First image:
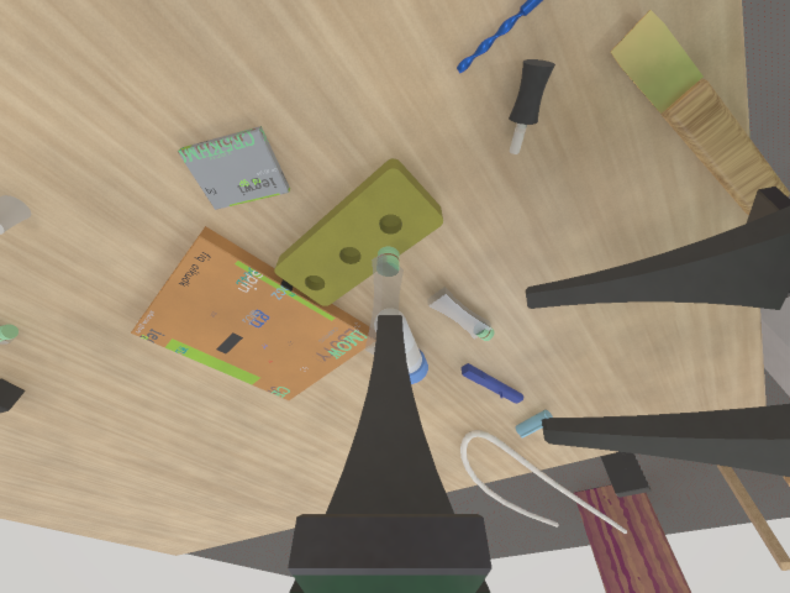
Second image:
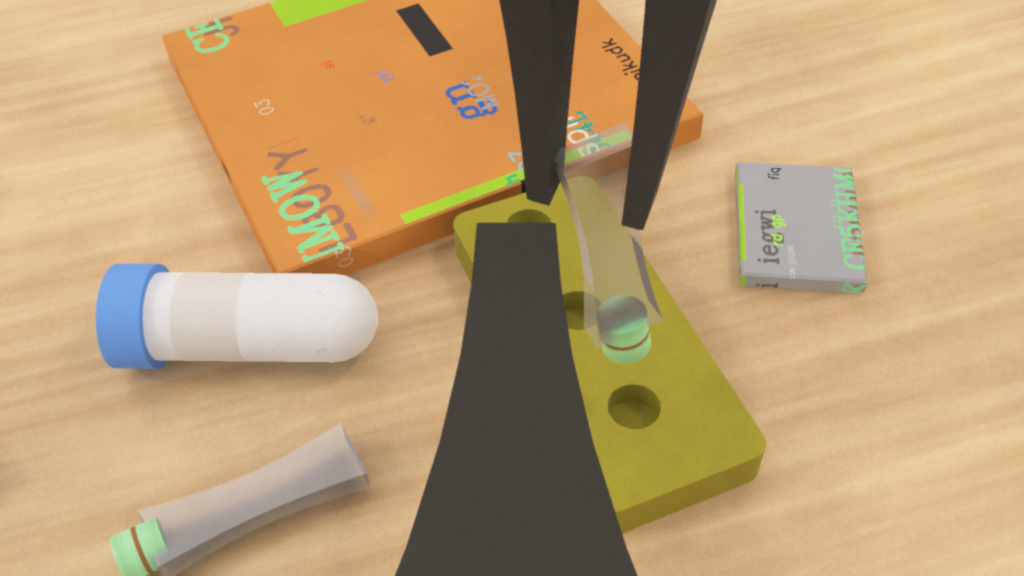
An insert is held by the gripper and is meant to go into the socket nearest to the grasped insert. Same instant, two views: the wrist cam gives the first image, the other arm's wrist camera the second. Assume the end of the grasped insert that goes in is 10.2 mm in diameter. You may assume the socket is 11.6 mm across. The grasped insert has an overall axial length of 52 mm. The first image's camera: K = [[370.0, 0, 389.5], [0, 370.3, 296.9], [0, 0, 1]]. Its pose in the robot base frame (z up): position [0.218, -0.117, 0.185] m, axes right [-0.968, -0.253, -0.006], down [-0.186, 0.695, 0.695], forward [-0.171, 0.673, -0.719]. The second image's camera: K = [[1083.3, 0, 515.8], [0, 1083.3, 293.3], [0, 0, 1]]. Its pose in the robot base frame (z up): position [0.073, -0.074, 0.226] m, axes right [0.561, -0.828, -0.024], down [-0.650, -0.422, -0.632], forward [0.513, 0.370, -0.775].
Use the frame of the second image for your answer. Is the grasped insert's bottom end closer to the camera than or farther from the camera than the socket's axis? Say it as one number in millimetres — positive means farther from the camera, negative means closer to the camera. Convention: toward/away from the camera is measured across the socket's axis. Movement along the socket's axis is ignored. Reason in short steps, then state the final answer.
The second image: leading end at x=626, y=345, socket at x=634, y=406
The first image: leading end at x=388, y=253, socket at x=390, y=224
Let g be the gap along the axis, d the offset away from the second image's camera, and s the offset to the right in the second image
s ≈ -2.9 mm
In the second image it looks 12.1 mm out along the axis: 0.55 g + 0.83 d + 0.01 s = 12.1
In the first image it looks -0.9 mm across the axis (right is positive): -0.98 d - 0.2 s = -0.9
Solving: g = 19.8 mm, d = 1.5 mm
So: 1.5
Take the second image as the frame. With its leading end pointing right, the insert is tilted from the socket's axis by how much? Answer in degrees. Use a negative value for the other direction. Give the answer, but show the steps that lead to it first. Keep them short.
Leading end at x=626, y=345
50 mm back along its center line: x=596, y=158
If it were straight, that would be at x=642, y=170
The difference has a component of 47.6 px left
At about 5.85 px/mm, that's 47.6 / 5.85 = 8.1 mm
Its tail end leans asin(8.1 / 50) = 9° that way, so its leading end points right
So: 9
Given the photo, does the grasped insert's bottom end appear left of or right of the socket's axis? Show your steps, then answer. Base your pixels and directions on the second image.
Leading end at x=626, y=345, socket at x=634, y=406
Gap along the axis ≈ 19.7 mm
Pushed straight in, it lands at x=621, y=398
Its miss has a component of 13.3 px left
Scale that way ≈ 4.59 px/mm
Offset = 13.3 / 4.59 = 2.9 mm
So: Left
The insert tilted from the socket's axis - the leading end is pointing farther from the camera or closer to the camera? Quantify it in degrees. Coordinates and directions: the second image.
3° closer
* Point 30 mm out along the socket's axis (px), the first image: x=390, y=262
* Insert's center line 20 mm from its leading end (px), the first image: x=387, y=287
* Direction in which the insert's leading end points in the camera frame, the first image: [0.03, -0.81, 0.59]
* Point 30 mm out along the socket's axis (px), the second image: x=643, y=322
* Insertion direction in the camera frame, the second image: [0.02, 0.63, 0.77]
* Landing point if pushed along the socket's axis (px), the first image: x=388, y=229
